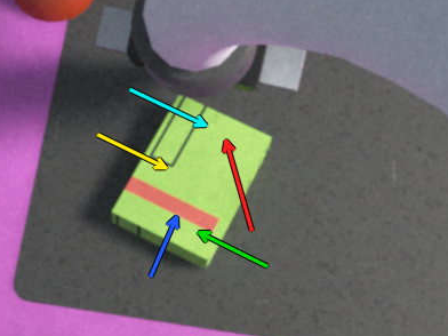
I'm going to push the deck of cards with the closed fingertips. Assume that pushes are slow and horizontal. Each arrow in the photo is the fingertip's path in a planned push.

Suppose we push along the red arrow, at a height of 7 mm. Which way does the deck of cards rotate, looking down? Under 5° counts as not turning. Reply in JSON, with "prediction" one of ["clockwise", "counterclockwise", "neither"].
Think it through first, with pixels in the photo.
The push goes from (251, 229) to (226, 141).
In the photo, it goes mostly up.
The center of mass is at (192, 179).
The push's line passes right of the center of mass.
Pushing up, right of the center of mass, turns it counterclockwise.
Answer: {"prediction": "counterclockwise"}
